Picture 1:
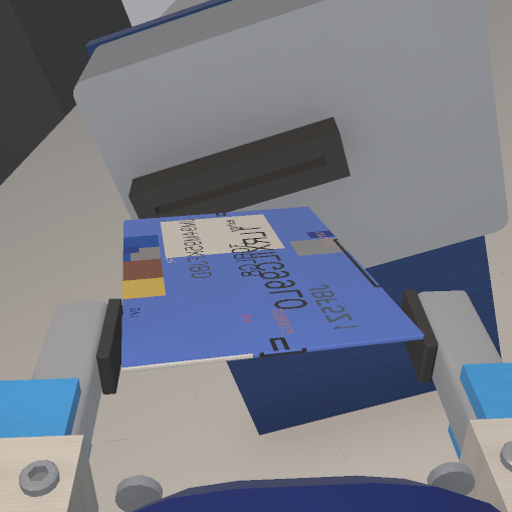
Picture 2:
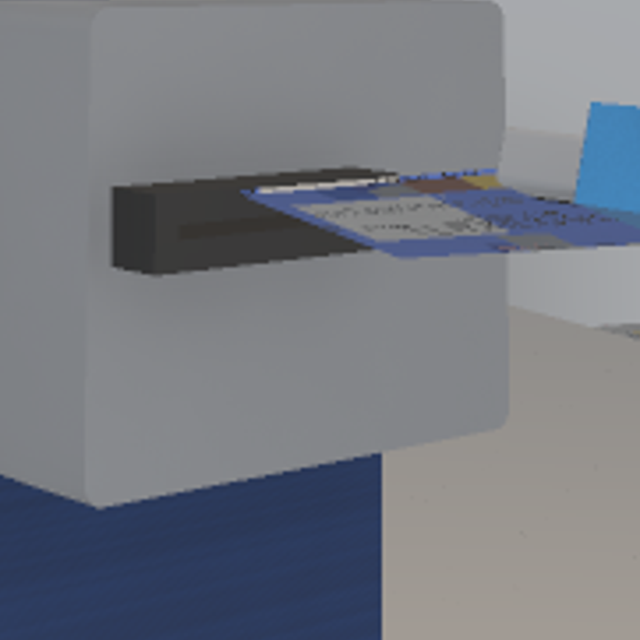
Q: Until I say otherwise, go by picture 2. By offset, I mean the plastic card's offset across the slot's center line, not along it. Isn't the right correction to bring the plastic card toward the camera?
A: No
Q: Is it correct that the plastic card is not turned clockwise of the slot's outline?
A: No
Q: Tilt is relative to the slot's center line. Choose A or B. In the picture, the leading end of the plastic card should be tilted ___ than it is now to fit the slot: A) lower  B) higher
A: B
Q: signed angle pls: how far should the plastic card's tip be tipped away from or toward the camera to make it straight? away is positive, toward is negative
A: +9°
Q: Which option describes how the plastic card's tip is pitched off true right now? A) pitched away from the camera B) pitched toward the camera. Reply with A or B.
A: B
